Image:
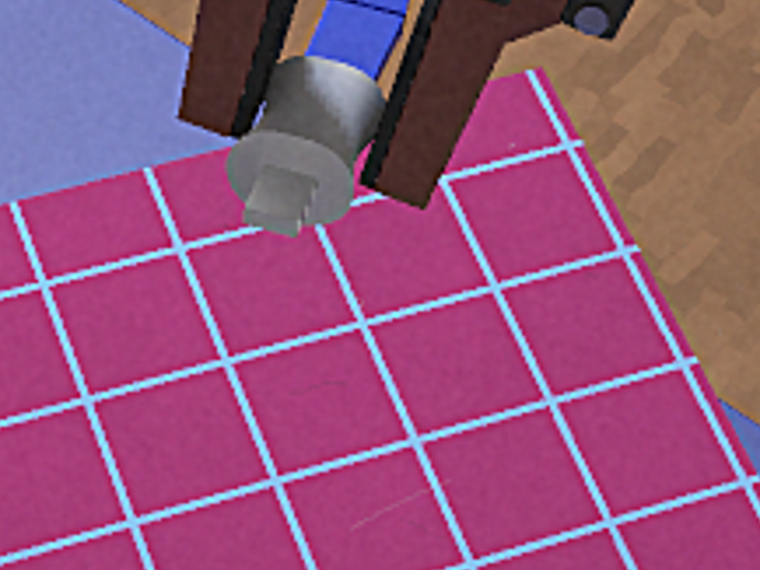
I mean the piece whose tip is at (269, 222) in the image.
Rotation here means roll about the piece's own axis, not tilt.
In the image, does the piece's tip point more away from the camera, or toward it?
toward
